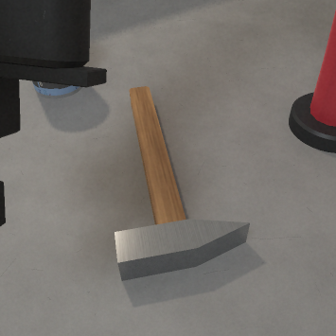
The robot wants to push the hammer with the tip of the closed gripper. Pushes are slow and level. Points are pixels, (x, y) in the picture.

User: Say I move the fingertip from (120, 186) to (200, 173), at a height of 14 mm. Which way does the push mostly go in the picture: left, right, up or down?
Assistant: right

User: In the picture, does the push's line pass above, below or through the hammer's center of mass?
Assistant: Above it

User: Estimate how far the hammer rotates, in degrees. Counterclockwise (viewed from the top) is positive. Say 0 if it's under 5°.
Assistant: -42
